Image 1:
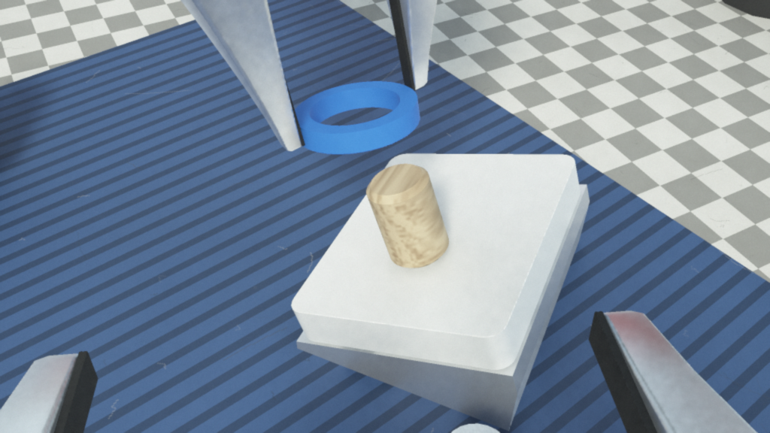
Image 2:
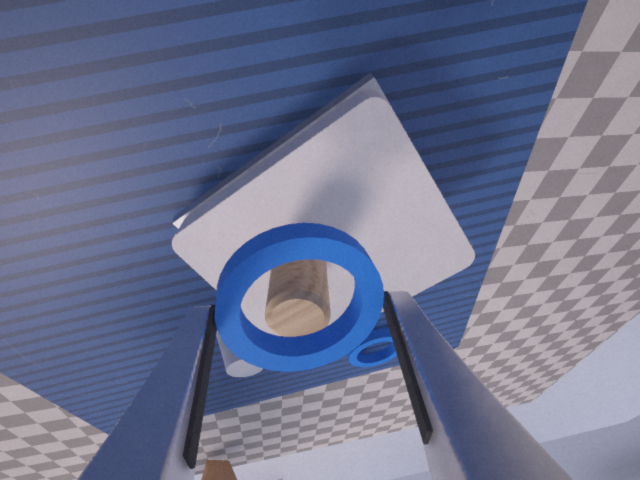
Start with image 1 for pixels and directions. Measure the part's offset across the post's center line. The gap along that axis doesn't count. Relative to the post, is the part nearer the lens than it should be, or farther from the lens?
Farther

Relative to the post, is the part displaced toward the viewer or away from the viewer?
Away from the viewer

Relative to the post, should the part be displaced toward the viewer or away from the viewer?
Toward the viewer

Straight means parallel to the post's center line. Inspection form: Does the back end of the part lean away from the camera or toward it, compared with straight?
The back end leans 3° away from the camera.

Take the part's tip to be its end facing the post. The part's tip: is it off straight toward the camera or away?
Toward, by 3°.

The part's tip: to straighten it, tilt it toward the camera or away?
Away, by 3°.

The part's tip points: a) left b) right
a

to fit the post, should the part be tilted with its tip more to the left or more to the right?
right

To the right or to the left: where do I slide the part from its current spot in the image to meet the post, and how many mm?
To the right, 5.7 mm

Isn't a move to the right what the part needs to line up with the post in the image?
Yes

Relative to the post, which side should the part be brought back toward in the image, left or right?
Right
